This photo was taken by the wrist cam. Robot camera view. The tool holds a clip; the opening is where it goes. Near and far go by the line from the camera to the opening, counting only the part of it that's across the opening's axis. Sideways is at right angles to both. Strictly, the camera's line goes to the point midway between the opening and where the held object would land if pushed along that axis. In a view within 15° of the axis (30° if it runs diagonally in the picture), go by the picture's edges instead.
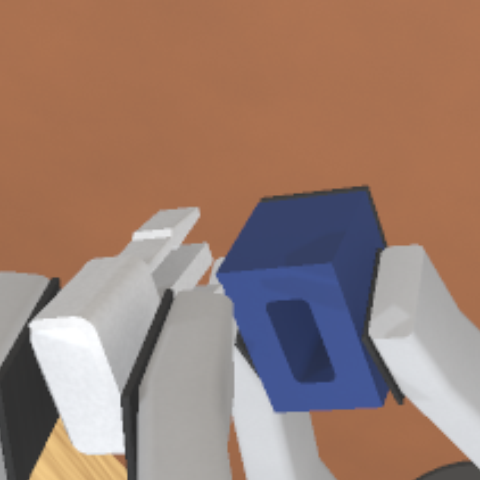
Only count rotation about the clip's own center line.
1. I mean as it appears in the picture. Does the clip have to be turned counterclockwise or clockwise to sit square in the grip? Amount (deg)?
clockwise, 17 degrees
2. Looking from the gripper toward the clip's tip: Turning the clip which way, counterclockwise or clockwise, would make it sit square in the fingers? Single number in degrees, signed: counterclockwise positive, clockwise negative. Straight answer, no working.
-17
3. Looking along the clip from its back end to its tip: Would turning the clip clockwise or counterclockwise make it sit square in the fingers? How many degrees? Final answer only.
clockwise, 17 degrees
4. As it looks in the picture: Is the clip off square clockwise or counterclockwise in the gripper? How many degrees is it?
counterclockwise, 17 degrees
